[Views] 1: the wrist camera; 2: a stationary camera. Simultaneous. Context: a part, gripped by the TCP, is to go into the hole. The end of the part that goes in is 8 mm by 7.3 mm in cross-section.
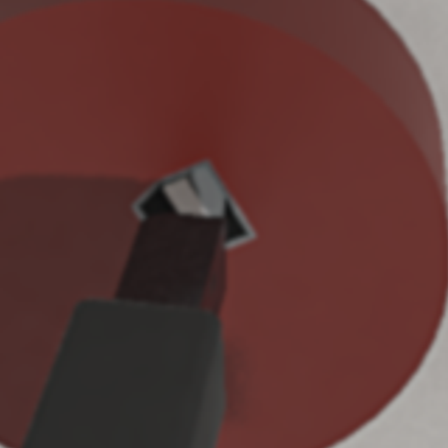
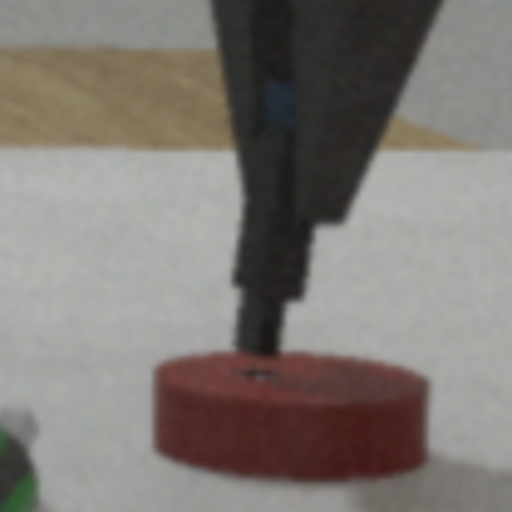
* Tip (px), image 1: (184, 246)
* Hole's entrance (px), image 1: (190, 215)
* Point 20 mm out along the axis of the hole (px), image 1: (159, 379)
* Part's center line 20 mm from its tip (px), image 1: (127, 437)
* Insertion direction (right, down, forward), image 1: [0.02, -0.40, 0.91]
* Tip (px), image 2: (258, 352)
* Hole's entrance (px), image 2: (257, 374)
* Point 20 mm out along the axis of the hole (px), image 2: (260, 274)
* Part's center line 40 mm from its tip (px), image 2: (288, 156)
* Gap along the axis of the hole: 4 mm
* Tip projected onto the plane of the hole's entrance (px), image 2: (257, 374)
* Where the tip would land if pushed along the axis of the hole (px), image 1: (190, 215)

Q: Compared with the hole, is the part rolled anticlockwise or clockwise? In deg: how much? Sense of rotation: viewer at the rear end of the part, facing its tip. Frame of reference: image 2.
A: Clockwise, 28 deg

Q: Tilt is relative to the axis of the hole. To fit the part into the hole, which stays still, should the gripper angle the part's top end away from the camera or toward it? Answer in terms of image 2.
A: Angle the top end 2 degrees away from the camera.

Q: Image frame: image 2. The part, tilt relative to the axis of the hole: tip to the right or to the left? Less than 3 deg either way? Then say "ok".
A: Left

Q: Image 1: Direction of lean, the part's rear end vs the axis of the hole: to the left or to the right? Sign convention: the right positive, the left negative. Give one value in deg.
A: -4

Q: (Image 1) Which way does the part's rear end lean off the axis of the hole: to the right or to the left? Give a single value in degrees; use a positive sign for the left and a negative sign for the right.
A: +4
